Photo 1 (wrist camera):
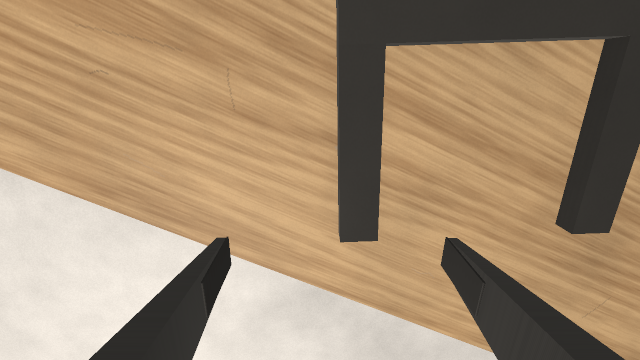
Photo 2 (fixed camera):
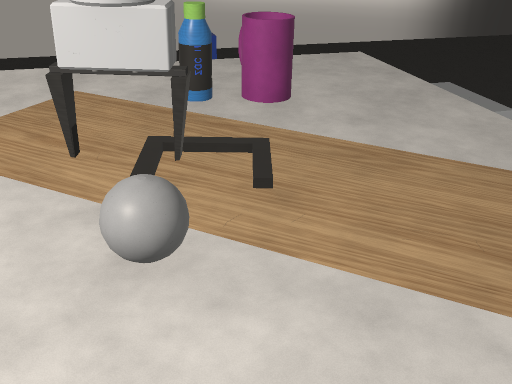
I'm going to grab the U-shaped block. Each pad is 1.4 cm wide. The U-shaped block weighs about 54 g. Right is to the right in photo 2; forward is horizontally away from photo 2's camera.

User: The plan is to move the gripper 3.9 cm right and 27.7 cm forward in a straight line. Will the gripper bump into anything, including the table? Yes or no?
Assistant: Yes
